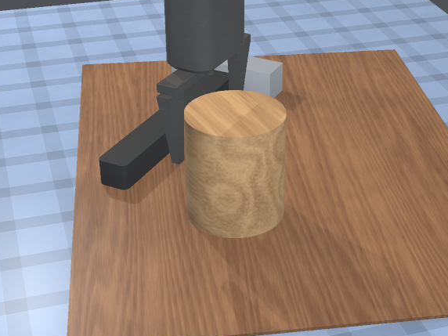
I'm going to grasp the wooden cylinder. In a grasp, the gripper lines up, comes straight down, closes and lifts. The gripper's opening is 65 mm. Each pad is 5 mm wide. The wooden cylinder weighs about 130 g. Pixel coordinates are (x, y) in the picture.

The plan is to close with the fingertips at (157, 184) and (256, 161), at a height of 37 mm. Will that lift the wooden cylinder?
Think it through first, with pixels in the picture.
Way in: a finger hits the wooden cylinder at (262, 111).
Answer: No.
